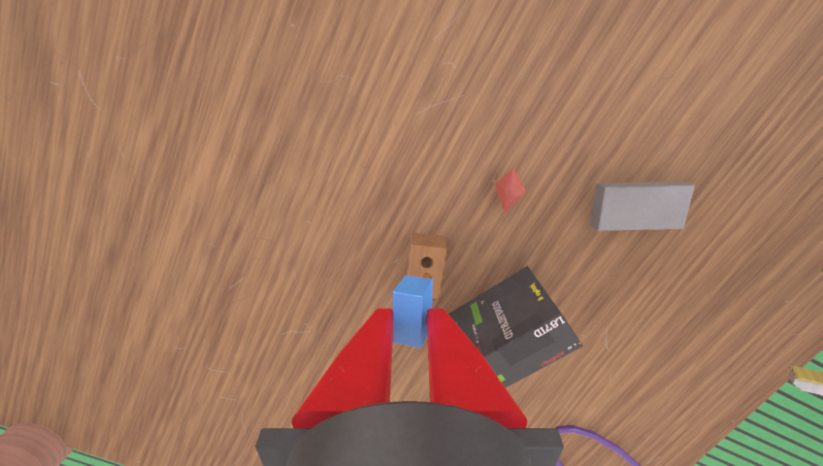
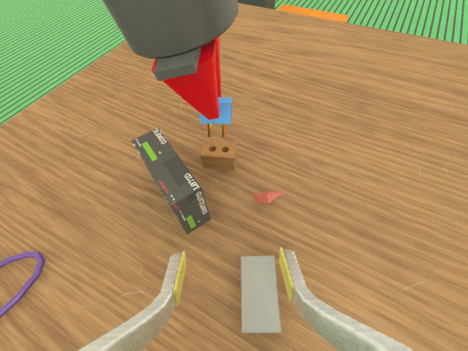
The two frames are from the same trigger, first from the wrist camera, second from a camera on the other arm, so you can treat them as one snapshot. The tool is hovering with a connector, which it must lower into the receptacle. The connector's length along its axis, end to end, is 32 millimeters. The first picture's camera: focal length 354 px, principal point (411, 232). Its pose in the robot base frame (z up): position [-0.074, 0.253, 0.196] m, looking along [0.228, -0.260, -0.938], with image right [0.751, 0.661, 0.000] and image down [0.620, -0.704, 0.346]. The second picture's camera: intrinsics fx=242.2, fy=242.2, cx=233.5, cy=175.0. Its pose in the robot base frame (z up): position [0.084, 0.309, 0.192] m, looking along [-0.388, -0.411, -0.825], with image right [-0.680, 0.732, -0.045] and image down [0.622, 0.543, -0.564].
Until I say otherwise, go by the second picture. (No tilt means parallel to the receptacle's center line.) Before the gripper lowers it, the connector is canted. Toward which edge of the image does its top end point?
Right
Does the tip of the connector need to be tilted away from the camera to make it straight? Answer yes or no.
yes
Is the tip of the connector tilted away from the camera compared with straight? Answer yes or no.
no
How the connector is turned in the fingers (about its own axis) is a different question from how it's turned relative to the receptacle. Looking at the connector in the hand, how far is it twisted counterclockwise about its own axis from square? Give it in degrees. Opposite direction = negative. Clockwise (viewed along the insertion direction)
0
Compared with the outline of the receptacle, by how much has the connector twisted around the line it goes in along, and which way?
Anticlockwise, 6°.
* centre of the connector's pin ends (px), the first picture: (427, 287)
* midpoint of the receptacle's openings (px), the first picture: (425, 273)
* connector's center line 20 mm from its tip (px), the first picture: (415, 306)
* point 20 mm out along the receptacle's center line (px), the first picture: (427, 291)
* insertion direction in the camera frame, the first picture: [0.00, -0.35, 0.94]
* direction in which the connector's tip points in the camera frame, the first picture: [0.30, -0.29, 0.91]
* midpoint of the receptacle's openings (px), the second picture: (218, 148)
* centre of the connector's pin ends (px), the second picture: (217, 135)
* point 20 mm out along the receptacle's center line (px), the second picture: (216, 133)
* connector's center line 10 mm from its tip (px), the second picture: (216, 125)
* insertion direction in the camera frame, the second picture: [0.05, 0.56, 0.82]
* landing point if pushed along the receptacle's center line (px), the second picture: (219, 148)
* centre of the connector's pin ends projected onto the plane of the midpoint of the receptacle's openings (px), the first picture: (425, 272)
